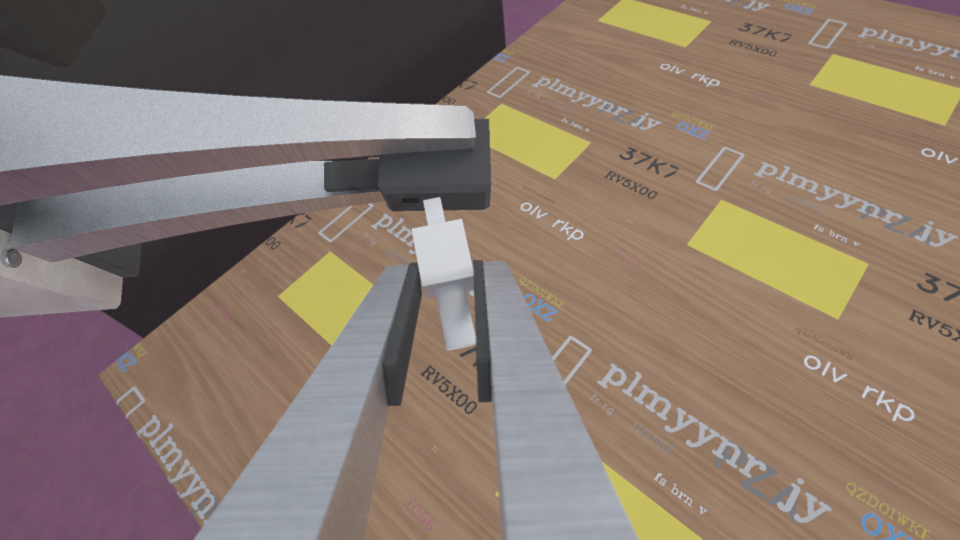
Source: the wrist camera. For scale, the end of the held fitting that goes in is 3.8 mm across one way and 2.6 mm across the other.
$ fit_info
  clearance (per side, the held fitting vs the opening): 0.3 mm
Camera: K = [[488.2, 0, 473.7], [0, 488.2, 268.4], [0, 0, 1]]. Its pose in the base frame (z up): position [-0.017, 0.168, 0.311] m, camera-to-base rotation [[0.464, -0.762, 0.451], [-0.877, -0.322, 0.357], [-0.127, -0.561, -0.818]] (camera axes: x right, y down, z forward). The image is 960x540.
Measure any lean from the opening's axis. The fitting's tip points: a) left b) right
a
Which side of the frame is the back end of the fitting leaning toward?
Right
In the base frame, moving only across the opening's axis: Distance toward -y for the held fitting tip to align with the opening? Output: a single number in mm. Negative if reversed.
-6.6
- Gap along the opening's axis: 2.7 mm
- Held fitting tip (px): (432, 201)
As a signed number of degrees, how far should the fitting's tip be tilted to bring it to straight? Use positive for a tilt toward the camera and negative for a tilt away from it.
+5°
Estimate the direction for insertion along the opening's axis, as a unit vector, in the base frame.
[0.84, 0.42, 0.33]
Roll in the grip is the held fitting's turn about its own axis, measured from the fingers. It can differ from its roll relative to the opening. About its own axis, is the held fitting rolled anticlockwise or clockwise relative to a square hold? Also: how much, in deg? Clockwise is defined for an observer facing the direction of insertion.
Hard to tell from this view: probably between 14° clockwise and 14° anticlockwise. I'd look again from closer, or from another side.
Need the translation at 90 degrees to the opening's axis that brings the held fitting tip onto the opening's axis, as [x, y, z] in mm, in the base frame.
[-1.5, 6.6, -4.5]
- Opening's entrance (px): (409, 200)
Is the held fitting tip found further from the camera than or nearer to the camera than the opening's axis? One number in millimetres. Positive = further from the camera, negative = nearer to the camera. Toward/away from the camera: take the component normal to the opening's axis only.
-6.2
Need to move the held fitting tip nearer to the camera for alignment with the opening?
No
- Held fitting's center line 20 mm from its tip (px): (449, 283)
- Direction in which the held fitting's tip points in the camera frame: [-0.21, -0.93, 0.31]
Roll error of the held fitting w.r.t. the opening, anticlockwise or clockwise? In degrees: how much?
Can't tell exactly from this view: somewhere between 23° clockwise and 5° anticlockwise. I'd look again from closer, or from another side.
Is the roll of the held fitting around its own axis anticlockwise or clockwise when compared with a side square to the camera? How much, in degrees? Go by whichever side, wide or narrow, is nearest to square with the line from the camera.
Can't tell exactly from this view: probably between 12° clockwise and 16° anticlockwise. A closer look or another angle would help.
